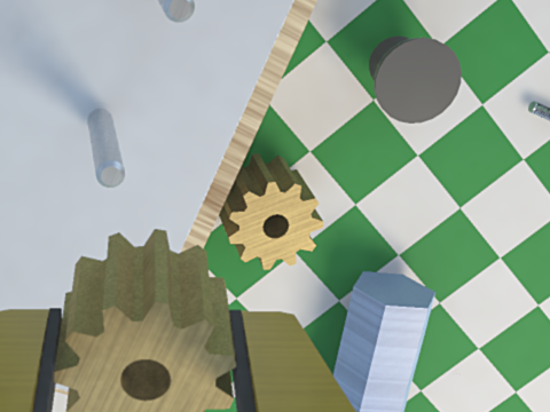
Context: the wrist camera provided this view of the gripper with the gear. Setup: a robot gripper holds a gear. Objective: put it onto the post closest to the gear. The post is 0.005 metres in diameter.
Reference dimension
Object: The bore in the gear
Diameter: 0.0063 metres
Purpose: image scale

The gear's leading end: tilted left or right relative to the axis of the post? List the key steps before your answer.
Leading end at (146, 300)
10 mm back along its center line: (145, 339)
If it were straight, that would be at (153, 335)
The difference has a component of 8.5 px left
At about 7.62 px/mm, that's 8.5 / 7.62 = 1.1 mm
Its rear end leans asin(1.1 / 10) = 6° that way, so its leading end points right
Answer: right

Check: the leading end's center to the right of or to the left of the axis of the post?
right

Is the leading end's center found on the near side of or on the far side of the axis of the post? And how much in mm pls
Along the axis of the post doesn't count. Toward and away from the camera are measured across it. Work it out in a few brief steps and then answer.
Leading end at (146, 300), post at (110, 175)
Gap along the axis ≈ 36.5 mm
Pushed straight on, it lands at (124, 200)
Its miss has a component of 26.8 px to the far side
Scale that way ≈ 5.41 px/mm
Offset = 26.8 / 5.41 = 5.0 mm
Answer: 5.0 mm to the far side

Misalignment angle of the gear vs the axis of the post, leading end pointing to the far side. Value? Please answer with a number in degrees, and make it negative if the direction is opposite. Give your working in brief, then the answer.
If it were straight, the gear would be seen about 29° from end-on
It's seen about 31° from end-on
Its rear end leans 31 - 29 = 2° to the far side, so its leading end points to the near side
Answer: -2
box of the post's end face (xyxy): [100, 166, 120, 185]
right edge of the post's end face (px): (120, 173)
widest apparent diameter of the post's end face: 20 px
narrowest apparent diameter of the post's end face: 18 px
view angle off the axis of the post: 22°
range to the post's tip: 17.7 cm
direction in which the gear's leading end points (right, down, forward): [0.02, -0.46, 0.89]
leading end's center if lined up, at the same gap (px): (129, 271)
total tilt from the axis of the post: 7°
